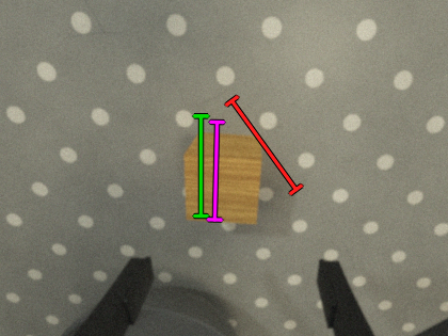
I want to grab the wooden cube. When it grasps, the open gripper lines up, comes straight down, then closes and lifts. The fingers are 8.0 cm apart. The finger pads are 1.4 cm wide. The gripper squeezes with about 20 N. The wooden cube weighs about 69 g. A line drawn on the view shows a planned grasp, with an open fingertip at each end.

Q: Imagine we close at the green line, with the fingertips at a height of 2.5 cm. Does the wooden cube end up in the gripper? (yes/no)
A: yes
